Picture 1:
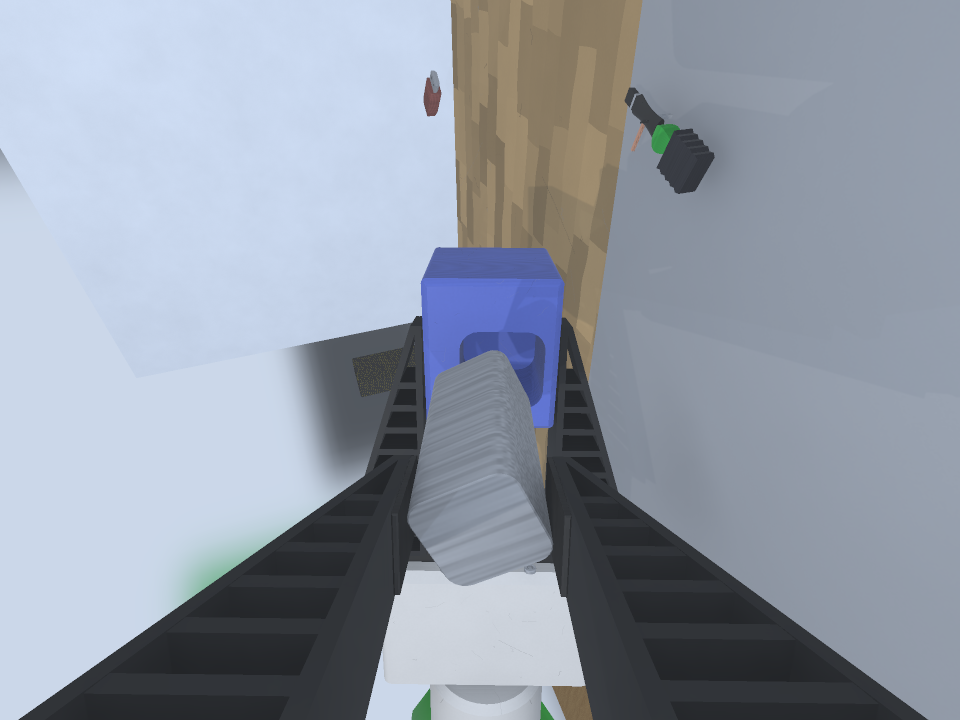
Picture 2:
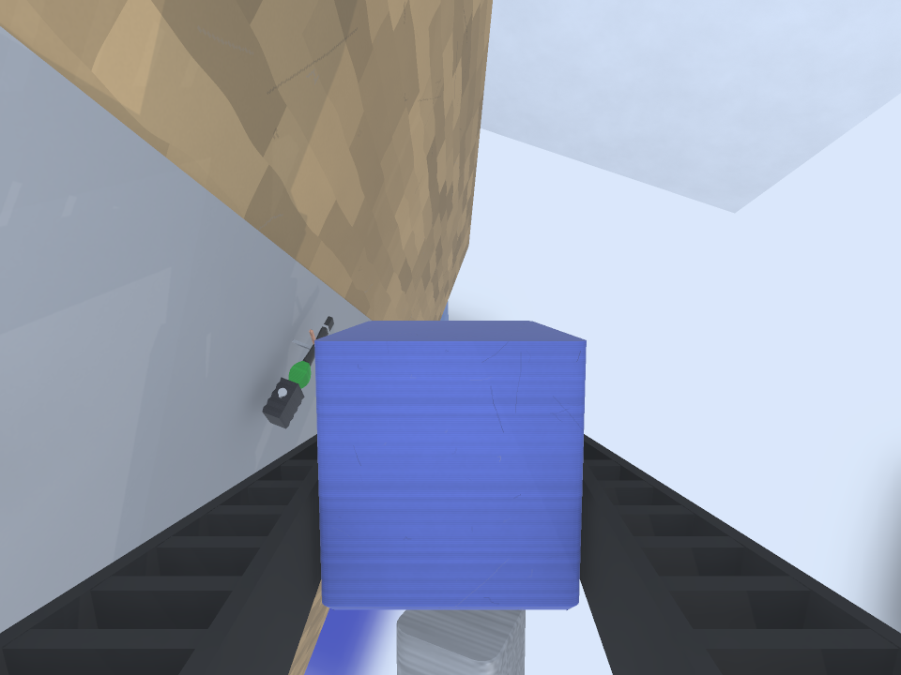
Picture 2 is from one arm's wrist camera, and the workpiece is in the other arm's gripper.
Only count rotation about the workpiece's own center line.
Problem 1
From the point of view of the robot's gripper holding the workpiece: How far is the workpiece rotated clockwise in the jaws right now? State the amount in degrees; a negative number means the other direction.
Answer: -27
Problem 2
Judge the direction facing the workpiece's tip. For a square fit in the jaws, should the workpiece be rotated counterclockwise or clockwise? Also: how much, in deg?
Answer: counterclockwise, 27°
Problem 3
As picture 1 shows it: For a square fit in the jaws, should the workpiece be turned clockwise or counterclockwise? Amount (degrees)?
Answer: clockwise, 27°
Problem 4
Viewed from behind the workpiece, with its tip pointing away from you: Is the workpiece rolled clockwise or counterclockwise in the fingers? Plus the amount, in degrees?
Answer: counterclockwise, 27°
